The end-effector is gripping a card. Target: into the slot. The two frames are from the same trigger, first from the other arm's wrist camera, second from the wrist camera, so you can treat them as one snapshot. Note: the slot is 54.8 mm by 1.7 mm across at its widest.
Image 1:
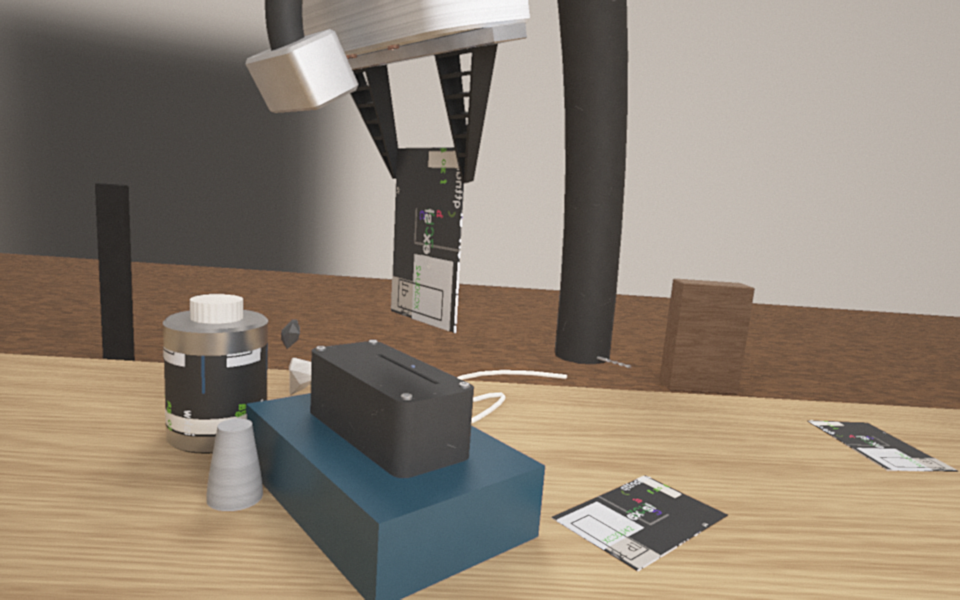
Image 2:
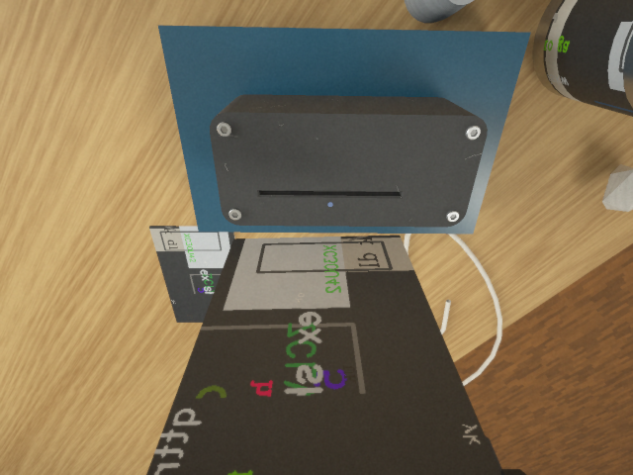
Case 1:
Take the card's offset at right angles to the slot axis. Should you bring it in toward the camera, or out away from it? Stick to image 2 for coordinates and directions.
In toward the camera
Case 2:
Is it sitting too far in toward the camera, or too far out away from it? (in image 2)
Too far out away from it
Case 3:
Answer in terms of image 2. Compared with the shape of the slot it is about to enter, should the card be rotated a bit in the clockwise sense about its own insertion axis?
Yes
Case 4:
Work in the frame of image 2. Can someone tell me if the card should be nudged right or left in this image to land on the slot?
It should be nudged right.
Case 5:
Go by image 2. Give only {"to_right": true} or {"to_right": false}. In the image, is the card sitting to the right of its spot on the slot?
{"to_right": false}
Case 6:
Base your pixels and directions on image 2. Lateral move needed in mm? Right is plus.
5.6 mm
